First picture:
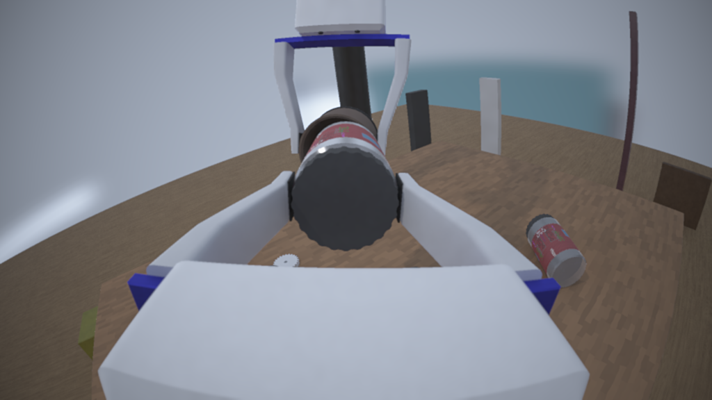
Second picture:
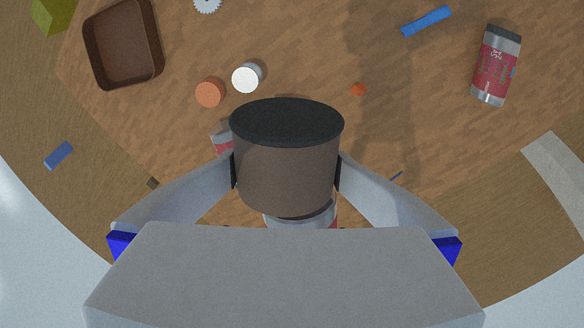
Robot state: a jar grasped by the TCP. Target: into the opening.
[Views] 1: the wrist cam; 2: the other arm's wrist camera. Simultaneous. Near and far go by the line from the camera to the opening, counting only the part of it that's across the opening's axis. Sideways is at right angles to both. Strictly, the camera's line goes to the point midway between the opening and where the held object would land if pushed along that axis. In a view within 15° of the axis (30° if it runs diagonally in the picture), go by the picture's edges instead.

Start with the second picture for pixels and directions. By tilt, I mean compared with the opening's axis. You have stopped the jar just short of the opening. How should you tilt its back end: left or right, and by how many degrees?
Left, 7.9°
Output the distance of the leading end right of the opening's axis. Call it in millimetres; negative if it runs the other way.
10.0
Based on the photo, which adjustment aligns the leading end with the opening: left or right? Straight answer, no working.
left
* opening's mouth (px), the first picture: [336, 152]
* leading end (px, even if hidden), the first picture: [345, 155]
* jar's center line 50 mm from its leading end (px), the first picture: [345, 170]
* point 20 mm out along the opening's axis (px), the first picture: [332, 158]
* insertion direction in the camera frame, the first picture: [0.11, -0.39, 0.92]
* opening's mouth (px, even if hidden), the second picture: [285, 184]
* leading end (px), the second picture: [297, 195]
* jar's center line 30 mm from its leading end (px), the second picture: [301, 223]
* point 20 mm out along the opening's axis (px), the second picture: [284, 204]
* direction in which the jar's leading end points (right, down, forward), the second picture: [-0.11, -0.86, -0.50]
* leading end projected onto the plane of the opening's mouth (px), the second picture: [298, 184]
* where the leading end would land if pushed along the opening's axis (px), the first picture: [347, 152]
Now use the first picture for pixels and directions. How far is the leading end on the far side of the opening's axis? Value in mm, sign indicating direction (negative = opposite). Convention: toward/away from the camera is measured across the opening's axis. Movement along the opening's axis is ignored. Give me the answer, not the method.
-5.7
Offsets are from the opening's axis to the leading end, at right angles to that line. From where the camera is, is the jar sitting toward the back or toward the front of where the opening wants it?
front
